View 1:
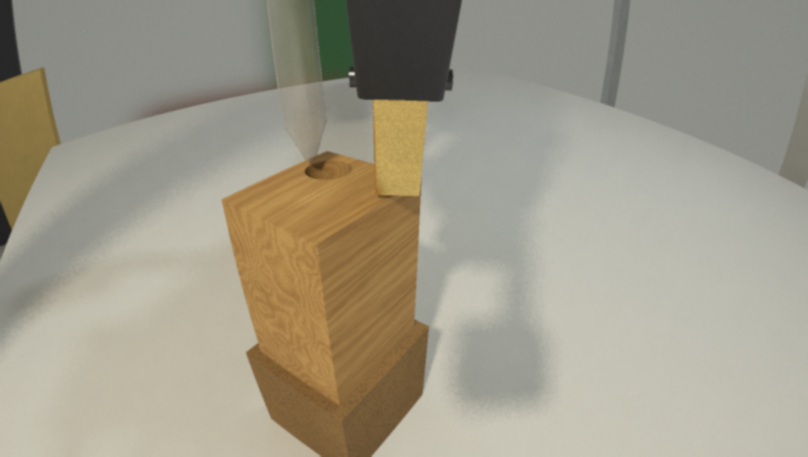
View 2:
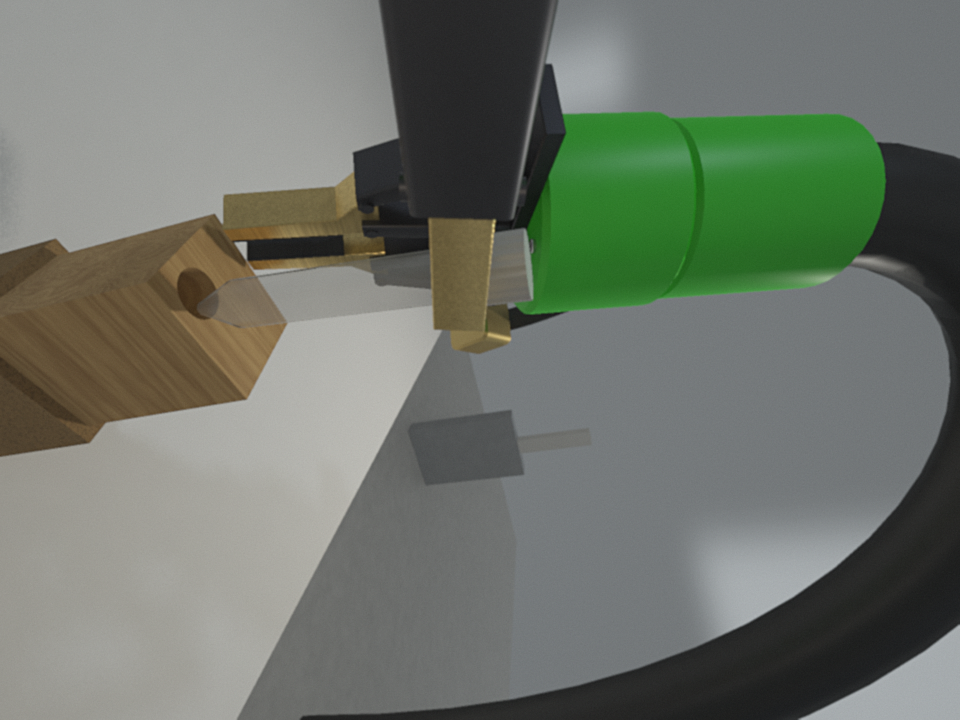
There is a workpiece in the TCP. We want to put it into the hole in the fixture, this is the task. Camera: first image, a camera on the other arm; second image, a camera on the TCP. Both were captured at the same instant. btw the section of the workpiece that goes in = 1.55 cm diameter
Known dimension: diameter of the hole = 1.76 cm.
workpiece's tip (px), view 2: (201, 308)
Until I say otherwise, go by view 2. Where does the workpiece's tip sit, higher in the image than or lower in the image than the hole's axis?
lower
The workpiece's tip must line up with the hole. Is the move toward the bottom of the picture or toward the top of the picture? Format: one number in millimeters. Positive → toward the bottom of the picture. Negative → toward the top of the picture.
-4.9
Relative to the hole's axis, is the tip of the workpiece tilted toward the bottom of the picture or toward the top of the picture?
up
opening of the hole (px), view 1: (328, 169)
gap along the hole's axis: 3.3 mm
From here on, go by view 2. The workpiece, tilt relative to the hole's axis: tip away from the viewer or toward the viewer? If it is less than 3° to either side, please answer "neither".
neither
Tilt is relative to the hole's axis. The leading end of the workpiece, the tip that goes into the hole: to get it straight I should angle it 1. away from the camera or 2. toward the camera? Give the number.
2
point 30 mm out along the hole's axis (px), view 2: (278, 275)
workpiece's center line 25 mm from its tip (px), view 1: (301, 93)
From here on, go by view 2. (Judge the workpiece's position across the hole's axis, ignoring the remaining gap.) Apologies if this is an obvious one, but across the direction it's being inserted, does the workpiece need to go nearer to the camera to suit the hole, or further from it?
further
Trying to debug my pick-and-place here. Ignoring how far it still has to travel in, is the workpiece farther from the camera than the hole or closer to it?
Closer
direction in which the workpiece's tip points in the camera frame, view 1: [0.05, 0.85, 0.52]
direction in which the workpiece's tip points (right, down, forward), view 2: [-0.97, 0.09, 0.23]
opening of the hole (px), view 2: (199, 293)
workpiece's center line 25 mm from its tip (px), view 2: (269, 299)
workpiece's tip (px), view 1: (310, 159)
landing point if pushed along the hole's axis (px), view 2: (193, 310)
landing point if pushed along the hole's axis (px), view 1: (311, 167)
